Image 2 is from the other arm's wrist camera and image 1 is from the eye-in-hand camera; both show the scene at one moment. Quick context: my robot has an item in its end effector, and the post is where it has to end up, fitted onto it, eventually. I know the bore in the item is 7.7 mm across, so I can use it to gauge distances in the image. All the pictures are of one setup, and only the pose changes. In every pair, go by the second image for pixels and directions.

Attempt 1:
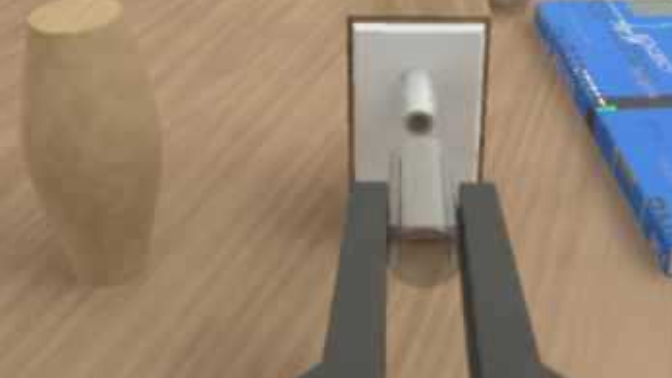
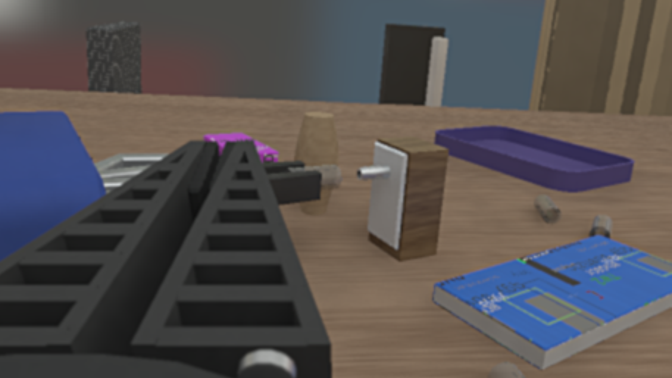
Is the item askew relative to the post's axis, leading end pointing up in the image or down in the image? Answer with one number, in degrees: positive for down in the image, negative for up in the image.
0
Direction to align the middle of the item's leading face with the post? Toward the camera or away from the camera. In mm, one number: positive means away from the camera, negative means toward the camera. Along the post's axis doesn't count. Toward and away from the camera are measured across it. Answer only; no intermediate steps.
0
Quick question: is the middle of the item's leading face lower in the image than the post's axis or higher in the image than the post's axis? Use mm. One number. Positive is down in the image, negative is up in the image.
0
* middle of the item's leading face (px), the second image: x=336, y=176
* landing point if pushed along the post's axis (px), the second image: x=359, y=174
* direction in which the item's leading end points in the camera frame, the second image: [0.86, -0.07, 0.51]

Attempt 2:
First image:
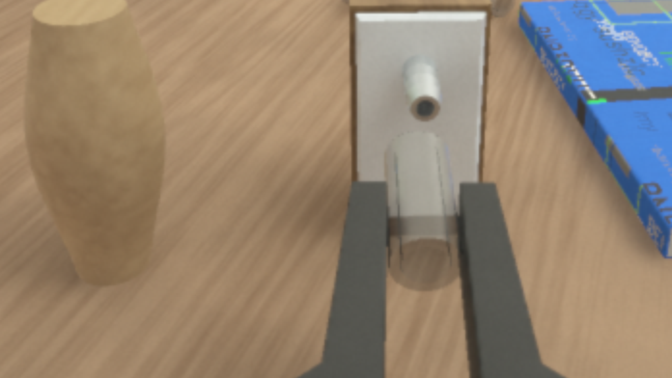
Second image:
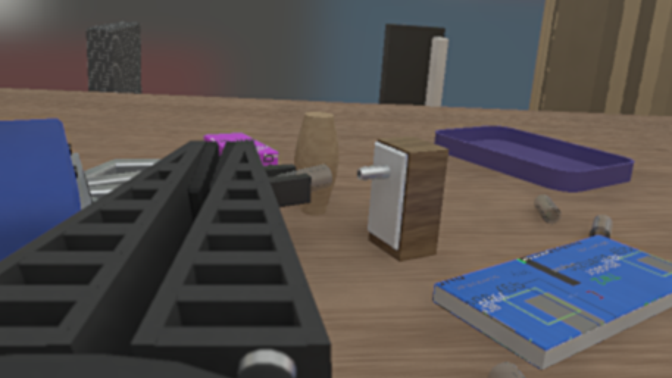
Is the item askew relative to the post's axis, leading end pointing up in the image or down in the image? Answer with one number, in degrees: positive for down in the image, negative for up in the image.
-8
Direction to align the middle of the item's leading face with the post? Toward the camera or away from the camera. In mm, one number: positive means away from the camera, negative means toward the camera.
-3
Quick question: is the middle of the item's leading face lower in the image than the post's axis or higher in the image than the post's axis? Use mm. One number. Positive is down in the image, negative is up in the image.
-1
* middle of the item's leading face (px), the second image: x=327, y=175
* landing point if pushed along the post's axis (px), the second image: x=356, y=172
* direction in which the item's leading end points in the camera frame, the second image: [0.86, -0.21, 0.46]

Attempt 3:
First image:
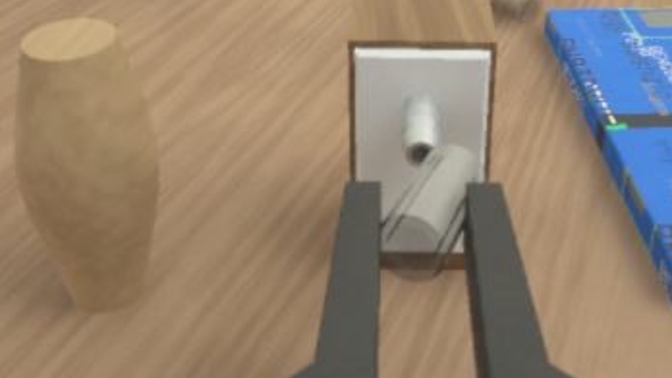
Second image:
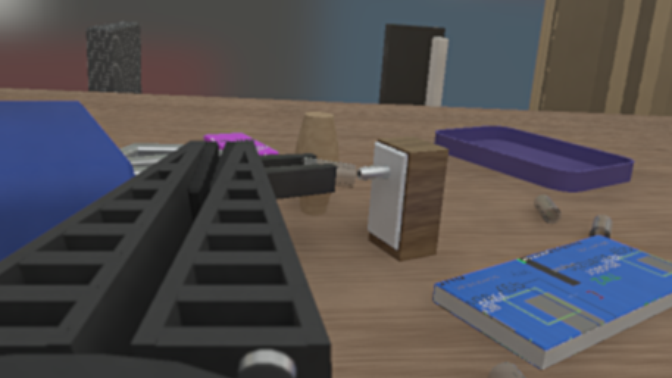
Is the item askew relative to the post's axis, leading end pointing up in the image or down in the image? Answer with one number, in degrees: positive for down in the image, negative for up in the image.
13
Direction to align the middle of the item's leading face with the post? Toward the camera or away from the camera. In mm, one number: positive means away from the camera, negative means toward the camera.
6
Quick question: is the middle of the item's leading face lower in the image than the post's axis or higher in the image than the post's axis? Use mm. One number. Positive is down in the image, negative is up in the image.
1
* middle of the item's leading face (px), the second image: x=352, y=176
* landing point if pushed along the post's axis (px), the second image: x=365, y=175
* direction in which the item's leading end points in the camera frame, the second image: [0.96, 0.14, 0.25]

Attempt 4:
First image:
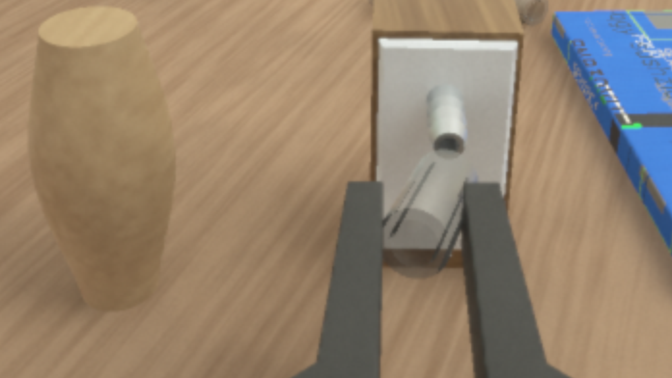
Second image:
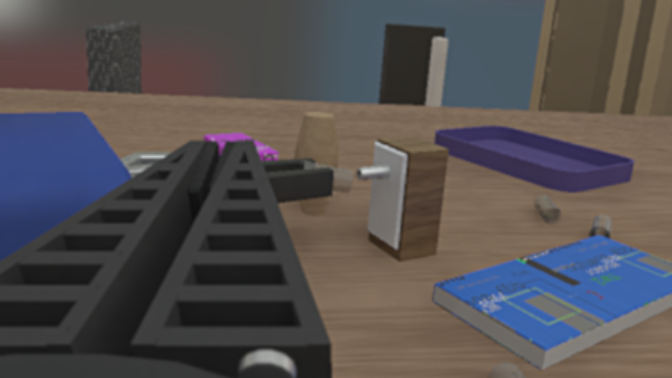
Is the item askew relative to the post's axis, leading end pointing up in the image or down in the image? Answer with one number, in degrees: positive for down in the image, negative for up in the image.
16
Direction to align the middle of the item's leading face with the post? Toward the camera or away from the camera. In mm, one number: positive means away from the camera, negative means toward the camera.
-2
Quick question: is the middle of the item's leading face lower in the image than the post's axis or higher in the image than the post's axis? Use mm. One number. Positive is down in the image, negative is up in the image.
3
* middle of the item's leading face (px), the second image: x=349, y=181
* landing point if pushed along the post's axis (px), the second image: x=358, y=181
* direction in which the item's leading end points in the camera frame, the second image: [0.93, 0.20, 0.32]
